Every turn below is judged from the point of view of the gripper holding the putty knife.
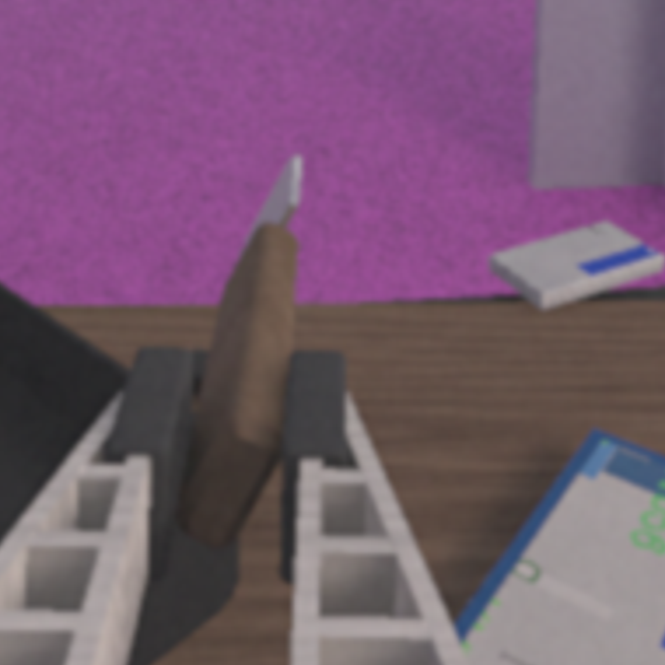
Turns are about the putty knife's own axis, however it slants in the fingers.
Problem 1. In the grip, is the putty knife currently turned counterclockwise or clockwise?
Clockwise
